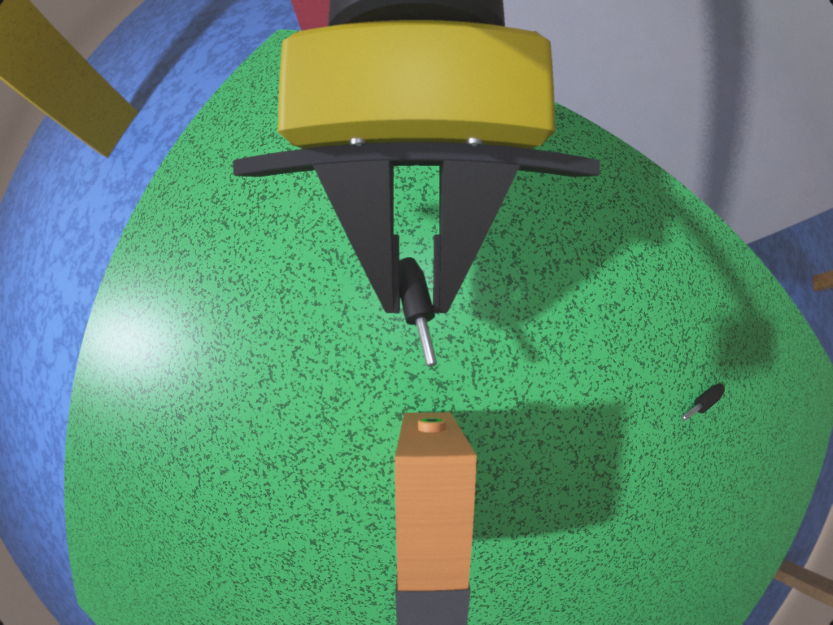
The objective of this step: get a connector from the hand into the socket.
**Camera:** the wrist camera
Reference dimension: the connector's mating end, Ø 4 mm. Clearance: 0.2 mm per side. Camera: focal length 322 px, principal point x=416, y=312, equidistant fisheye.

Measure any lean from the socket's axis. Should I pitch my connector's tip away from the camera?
Yes.
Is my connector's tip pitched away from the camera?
No.
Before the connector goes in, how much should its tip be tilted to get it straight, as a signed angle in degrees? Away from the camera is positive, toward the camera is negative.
+16.1°
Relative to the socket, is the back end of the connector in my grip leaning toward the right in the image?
No
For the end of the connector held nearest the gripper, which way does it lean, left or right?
left
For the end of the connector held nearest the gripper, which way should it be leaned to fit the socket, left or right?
right
